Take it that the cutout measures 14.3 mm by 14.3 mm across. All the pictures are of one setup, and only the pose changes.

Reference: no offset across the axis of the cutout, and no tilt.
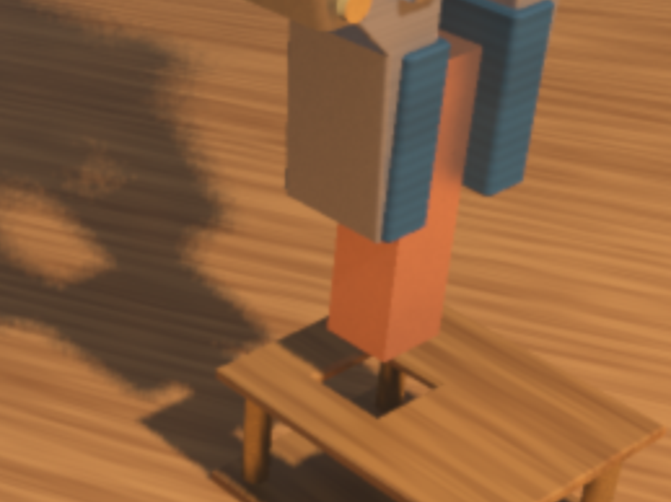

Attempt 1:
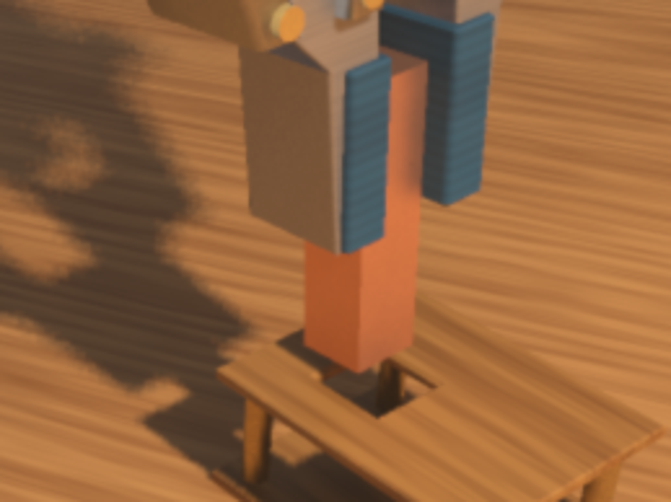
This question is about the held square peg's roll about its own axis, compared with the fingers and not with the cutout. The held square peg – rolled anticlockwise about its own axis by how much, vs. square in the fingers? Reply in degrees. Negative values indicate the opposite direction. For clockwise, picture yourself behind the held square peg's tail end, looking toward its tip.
0
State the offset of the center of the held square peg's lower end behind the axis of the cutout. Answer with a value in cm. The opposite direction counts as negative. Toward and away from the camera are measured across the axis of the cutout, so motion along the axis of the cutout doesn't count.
0.34
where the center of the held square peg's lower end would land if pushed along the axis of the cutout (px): (355, 365)

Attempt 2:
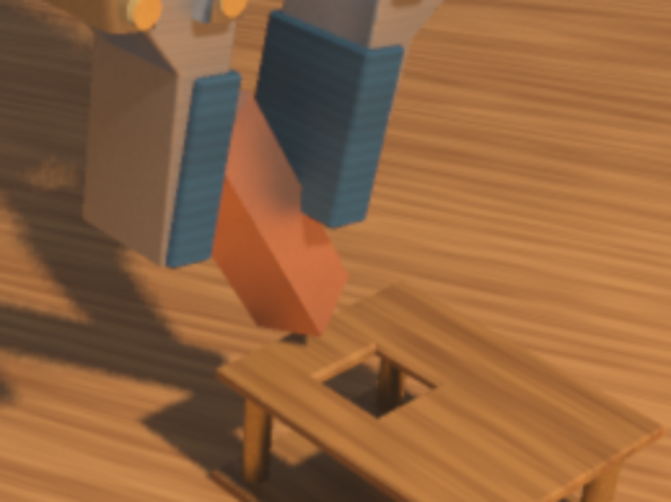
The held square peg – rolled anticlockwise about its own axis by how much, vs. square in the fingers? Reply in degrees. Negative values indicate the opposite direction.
22
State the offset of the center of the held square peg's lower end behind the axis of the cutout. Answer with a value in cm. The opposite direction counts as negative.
1.29
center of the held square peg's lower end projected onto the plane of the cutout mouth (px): (300, 330)

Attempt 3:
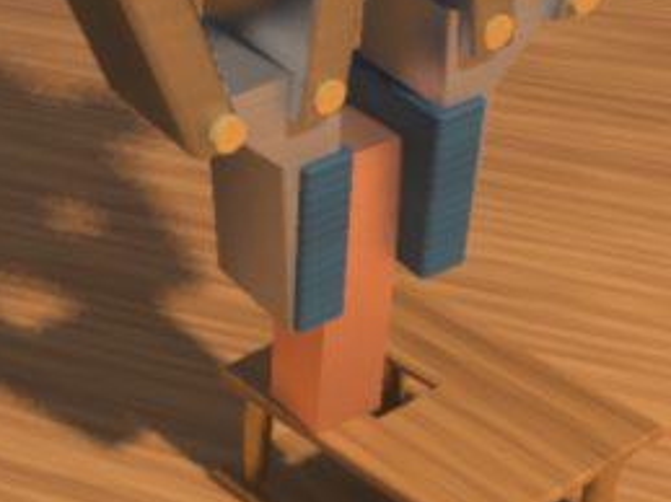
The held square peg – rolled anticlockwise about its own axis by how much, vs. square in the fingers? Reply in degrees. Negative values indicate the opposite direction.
1
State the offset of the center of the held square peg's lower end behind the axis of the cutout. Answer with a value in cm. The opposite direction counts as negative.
-0.81
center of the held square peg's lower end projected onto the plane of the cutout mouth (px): (324, 403)

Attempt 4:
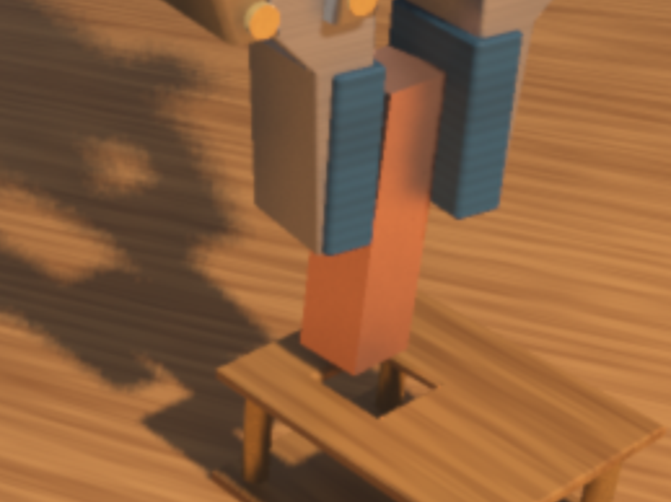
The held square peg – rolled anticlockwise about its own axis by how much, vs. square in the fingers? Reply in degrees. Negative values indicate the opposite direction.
13
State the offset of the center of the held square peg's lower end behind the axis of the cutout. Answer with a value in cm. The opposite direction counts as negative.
0.41
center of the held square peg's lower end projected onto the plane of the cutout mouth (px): (351, 363)

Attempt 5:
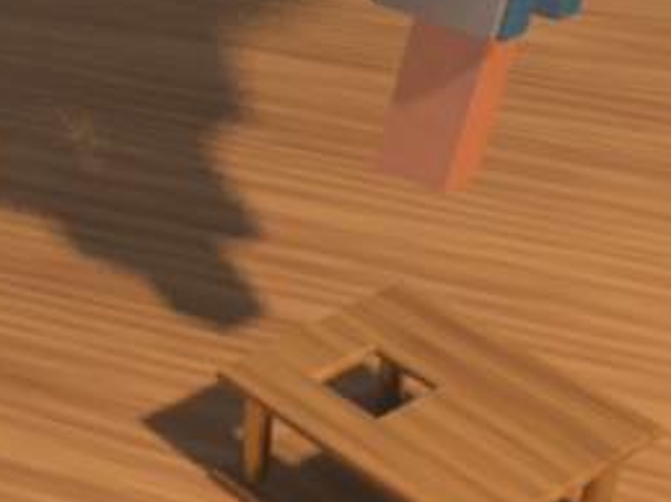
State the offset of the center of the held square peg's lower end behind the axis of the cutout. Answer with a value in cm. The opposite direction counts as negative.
1.51
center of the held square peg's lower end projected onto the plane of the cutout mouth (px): (403, 332)

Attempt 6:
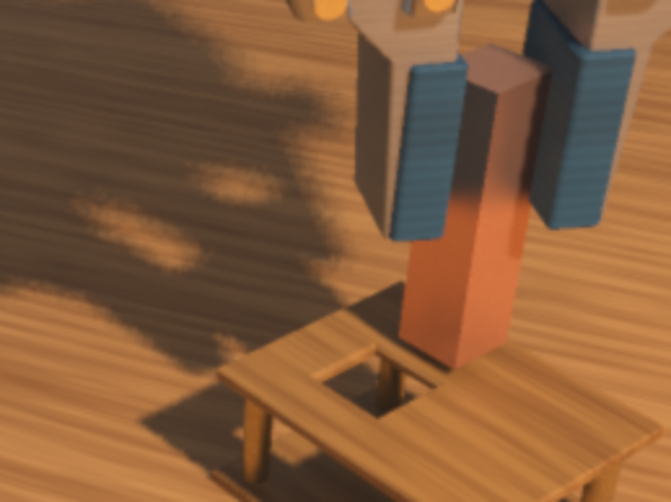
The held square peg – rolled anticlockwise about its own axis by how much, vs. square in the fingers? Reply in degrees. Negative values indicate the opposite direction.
31
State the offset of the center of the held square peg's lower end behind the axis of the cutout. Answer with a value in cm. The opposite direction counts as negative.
1.14
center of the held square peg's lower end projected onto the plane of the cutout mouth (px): (450, 349)
